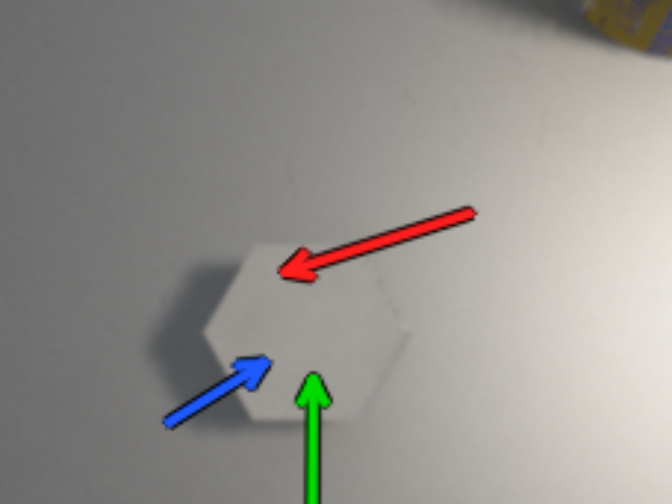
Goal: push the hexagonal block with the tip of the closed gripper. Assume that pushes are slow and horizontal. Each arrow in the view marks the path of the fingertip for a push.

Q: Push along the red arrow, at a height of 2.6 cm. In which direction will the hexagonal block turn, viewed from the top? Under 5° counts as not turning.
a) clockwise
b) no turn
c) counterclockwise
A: c
